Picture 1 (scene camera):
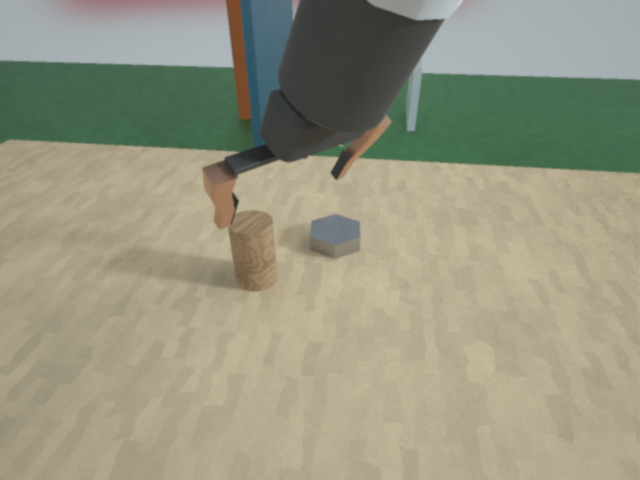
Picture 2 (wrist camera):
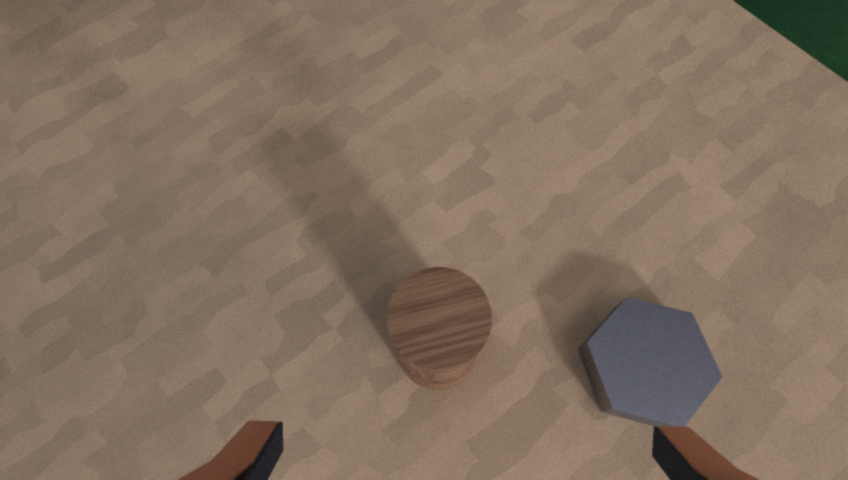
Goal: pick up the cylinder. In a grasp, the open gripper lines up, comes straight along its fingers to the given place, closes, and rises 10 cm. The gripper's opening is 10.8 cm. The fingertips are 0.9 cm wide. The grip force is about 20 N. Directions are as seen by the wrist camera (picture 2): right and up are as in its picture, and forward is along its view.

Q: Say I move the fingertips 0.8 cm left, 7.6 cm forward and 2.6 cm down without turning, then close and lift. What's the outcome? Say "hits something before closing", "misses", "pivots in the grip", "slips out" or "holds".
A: misses
